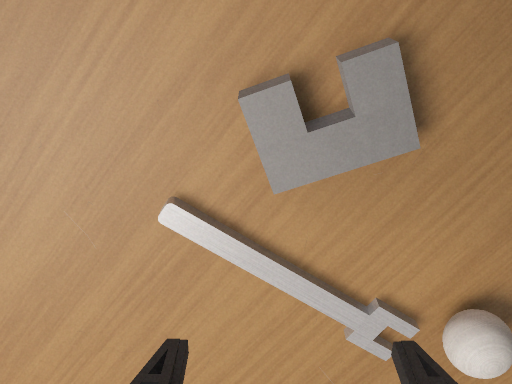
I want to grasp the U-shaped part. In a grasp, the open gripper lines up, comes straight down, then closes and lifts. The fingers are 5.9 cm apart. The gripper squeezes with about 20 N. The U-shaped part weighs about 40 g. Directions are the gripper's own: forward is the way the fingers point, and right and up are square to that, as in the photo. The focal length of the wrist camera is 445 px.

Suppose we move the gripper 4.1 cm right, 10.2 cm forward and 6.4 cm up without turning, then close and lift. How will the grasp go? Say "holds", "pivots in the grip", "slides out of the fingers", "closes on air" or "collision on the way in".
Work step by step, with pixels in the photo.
Open fingertips: (307, 59) and (443, 60)
Their height above the table: 0.7 cm
Way in: clear.
The fingers overlap it by 0.8 cm from their tips.
Width at the pads: 2.5 cm
Once gripped, the pads press on it about 10° from head-on.
Weight: about 40 g
Center of mass: (330, 123), 3.2 cm horizontally from the middle of where it's gripped
The pads can hold that.
Answer: holds

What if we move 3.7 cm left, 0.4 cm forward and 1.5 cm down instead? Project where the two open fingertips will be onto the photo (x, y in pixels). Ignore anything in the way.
(73, 371) and (261, 373)

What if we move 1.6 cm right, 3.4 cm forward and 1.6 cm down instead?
(247, 309) and (404, 310)

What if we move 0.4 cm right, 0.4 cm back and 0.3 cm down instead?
(203, 364) and (409, 366)

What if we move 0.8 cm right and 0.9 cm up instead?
(214, 321) and (424, 323)
